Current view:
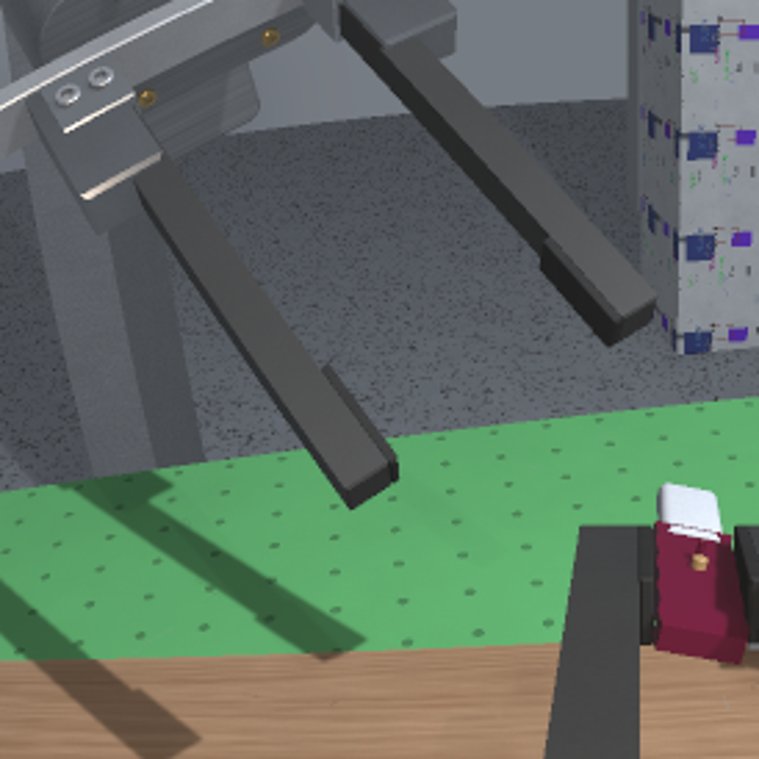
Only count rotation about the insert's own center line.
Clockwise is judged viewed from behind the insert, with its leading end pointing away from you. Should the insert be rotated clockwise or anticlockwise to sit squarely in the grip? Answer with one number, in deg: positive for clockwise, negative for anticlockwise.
-12

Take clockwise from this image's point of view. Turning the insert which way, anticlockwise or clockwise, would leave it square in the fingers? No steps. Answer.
Anticlockwise

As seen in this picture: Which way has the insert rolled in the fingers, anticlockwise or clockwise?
Clockwise
